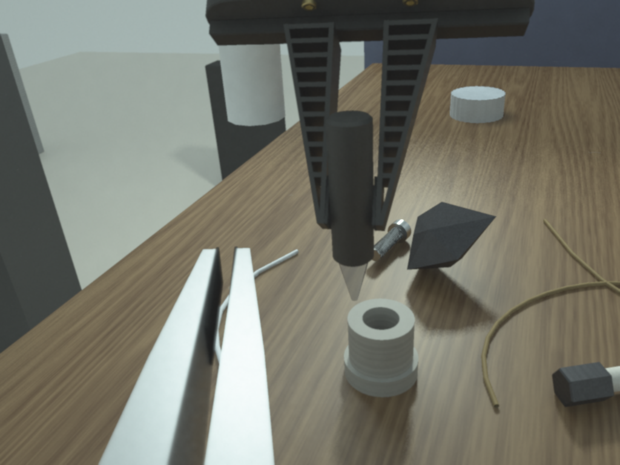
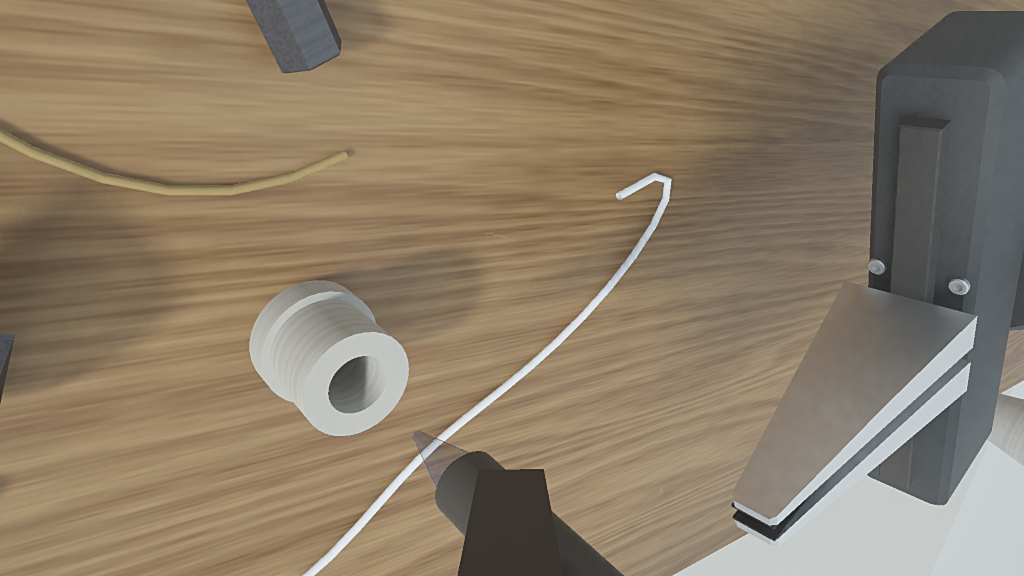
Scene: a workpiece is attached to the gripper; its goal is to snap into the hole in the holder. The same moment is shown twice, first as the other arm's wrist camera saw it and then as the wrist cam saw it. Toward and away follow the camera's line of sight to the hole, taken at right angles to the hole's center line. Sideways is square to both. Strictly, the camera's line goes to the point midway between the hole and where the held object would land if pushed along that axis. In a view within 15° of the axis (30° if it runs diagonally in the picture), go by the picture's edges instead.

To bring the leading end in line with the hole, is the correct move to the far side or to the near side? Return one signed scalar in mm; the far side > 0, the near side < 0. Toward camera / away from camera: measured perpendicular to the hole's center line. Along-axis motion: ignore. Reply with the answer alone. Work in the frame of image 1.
+5.7
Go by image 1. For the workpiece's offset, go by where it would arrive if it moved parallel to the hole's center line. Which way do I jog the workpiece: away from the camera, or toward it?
away
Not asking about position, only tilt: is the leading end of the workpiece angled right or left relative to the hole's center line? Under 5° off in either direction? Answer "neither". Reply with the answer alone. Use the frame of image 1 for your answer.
neither
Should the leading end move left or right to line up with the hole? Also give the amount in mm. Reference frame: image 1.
right, 9.8 mm
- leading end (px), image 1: [354, 299]
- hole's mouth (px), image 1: [380, 318]
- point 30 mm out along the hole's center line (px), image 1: [380, 251]
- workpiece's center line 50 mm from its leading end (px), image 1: [350, 173]
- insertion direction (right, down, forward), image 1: [0.06, 0.87, 0.48]
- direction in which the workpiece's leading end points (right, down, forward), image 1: [0.06, 0.87, 0.48]
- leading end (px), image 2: [417, 435]
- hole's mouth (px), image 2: [358, 384]
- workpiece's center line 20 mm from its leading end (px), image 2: [468, 485]
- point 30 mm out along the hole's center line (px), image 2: [428, 455]
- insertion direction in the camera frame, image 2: [-0.61, -0.36, 0.71]
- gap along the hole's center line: 13.1 mm
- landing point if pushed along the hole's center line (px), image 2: [388, 406]
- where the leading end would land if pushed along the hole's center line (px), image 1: [355, 327]
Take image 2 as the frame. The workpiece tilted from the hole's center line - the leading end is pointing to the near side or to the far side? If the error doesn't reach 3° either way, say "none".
none
